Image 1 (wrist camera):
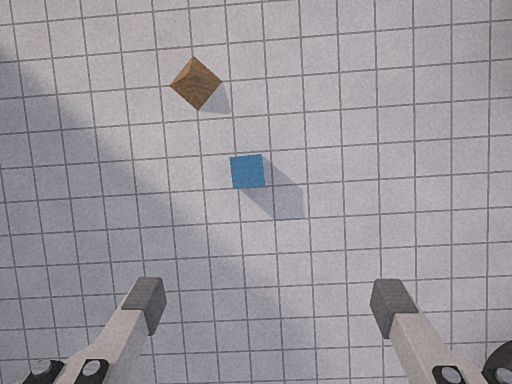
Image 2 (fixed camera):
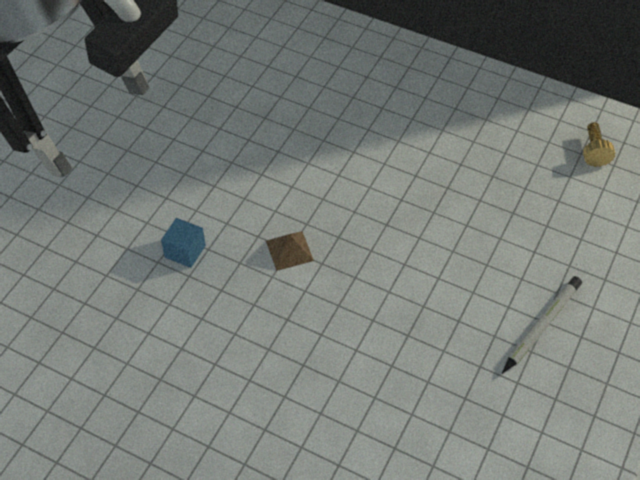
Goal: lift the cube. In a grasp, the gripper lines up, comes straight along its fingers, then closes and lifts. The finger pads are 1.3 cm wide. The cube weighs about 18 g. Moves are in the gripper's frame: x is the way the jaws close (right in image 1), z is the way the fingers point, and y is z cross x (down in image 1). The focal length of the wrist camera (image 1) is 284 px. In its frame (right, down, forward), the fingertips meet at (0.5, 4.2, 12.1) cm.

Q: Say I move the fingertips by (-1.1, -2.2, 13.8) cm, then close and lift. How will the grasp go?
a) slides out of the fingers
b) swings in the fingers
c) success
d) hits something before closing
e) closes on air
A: a

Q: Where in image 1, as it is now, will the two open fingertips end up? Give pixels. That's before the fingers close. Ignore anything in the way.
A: (200, 147) and (305, 146)

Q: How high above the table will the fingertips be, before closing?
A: 2.8 cm

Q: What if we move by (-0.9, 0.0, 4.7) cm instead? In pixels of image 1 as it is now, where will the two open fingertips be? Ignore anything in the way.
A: (175, 230) and (327, 230)

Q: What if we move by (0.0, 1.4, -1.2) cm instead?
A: (161, 335) and (375, 339)

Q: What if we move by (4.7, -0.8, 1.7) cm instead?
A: (274, 251) and (467, 252)

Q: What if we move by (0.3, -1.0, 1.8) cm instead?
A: (179, 245) and (367, 246)
